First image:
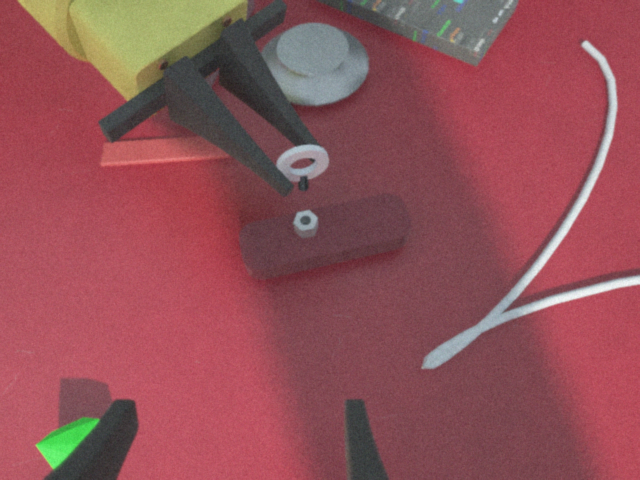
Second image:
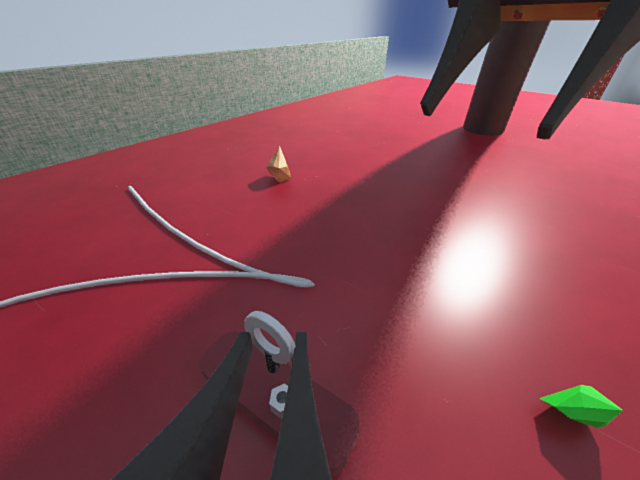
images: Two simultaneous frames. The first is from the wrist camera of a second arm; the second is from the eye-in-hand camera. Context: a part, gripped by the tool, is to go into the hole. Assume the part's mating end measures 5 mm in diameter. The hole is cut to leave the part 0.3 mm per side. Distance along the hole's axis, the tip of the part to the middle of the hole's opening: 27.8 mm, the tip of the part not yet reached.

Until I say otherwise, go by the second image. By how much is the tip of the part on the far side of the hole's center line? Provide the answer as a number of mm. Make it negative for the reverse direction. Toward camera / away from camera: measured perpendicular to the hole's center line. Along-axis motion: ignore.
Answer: -0.4

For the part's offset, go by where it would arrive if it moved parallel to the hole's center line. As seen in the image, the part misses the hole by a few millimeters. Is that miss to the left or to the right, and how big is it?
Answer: To the left, 1.4 mm

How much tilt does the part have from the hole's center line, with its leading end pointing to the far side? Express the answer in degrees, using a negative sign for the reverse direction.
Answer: -3
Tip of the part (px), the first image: (303, 187)
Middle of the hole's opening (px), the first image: (305, 220)
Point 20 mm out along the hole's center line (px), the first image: (303, 198)
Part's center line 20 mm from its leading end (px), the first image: (302, 162)
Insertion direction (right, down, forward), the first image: [0.02, 0.47, 0.88]
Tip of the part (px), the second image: (273, 367)
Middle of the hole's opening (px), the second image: (282, 397)
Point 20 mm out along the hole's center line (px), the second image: (278, 375)
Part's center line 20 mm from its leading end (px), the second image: (268, 336)
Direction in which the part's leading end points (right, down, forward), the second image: [-0.01, 0.82, 0.57]
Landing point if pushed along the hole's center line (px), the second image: (279, 398)
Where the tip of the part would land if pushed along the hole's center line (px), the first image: (306, 217)
